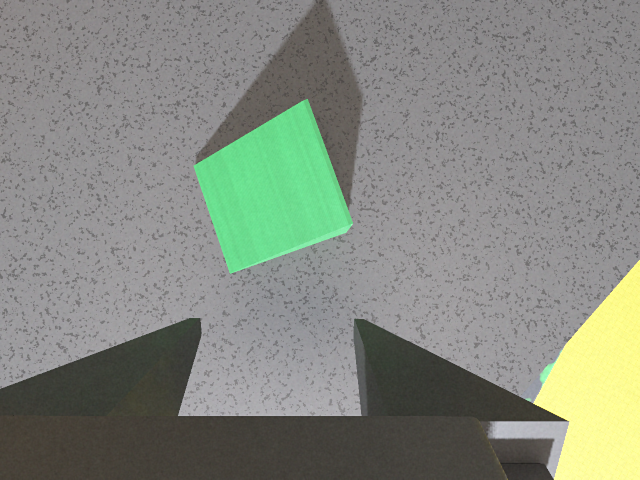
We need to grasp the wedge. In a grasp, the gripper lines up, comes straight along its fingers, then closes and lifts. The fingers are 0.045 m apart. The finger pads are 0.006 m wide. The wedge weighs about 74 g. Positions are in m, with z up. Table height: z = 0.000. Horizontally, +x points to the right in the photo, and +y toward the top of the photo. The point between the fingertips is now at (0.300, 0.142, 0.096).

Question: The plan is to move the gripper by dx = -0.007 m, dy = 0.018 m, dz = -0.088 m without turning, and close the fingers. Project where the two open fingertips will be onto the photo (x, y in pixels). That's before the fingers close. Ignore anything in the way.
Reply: (233, 269) and (322, 269)

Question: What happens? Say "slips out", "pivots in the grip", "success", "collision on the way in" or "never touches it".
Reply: slips out

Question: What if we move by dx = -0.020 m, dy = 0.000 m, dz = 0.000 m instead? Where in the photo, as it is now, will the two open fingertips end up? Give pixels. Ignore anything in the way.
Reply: (131, 325) and (284, 326)

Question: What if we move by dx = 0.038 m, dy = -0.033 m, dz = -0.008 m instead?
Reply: (329, 431) and (474, 431)

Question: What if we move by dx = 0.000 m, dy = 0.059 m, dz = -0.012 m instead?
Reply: (214, 142) and (349, 144)

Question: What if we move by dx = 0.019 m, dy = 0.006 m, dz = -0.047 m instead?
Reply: (278, 297) and (388, 298)
